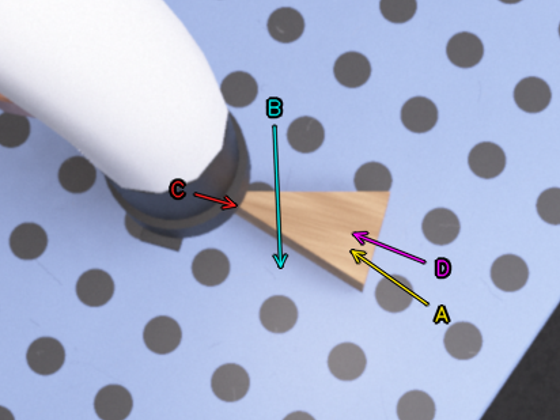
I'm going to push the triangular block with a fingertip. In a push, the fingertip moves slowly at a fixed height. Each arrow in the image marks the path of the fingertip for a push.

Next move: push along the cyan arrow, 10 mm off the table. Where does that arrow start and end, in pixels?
From [274, 126] to [280, 266]

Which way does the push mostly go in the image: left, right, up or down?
down

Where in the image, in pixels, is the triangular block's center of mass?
[323, 228]

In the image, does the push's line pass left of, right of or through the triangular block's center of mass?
Left of it

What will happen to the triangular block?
It slides, and turns counterclockwise by about 55° (seen from above).
